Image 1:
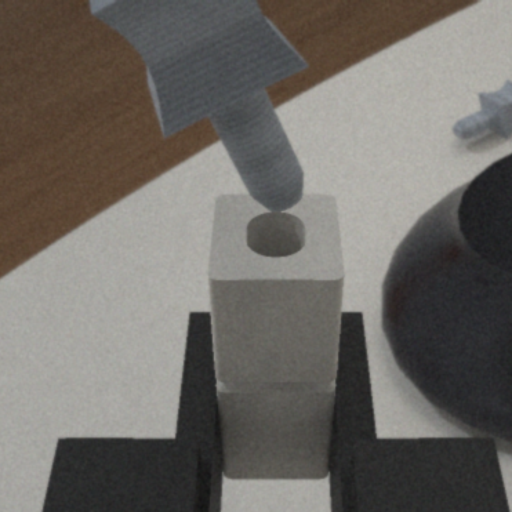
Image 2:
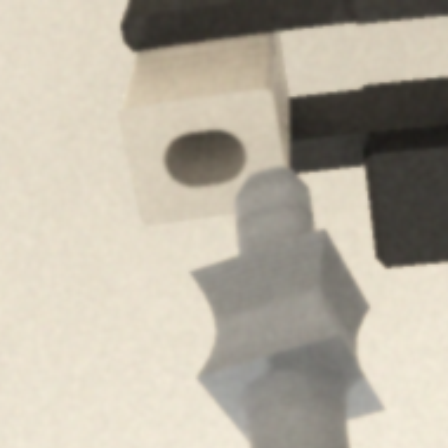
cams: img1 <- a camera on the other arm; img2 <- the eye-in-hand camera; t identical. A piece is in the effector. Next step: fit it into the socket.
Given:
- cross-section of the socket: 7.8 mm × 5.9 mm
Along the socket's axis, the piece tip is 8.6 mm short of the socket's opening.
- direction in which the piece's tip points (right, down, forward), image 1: [0.38, 0.60, 0.70]
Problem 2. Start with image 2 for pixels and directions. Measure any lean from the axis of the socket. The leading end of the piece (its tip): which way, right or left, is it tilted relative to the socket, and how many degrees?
Left, 7°
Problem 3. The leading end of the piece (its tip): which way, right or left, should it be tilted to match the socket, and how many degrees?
Right, 7°
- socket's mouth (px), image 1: (276, 233)
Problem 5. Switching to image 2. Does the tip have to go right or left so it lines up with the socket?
left
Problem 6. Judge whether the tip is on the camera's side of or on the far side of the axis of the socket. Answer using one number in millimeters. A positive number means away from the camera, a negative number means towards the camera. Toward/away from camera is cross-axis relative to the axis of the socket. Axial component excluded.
-1.9
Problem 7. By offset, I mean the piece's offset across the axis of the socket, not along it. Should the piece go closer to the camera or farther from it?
Farther
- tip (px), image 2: (270, 181)
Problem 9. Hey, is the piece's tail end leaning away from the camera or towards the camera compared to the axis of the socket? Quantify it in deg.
21° away
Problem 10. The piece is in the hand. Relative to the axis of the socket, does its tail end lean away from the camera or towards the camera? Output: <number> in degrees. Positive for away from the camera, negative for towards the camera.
21
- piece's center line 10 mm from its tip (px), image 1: (235, 101)
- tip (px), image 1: (282, 195)
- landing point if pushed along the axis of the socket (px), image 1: (282, 273)
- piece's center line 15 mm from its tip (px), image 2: (284, 311)
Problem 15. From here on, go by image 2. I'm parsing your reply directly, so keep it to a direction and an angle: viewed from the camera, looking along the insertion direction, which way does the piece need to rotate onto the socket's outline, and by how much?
clockwise 14°
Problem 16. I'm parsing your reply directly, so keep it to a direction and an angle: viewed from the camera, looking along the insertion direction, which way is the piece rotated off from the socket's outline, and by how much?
counterclockwise 14°
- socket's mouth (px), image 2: (205, 158)
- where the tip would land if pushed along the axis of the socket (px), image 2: (270, 144)
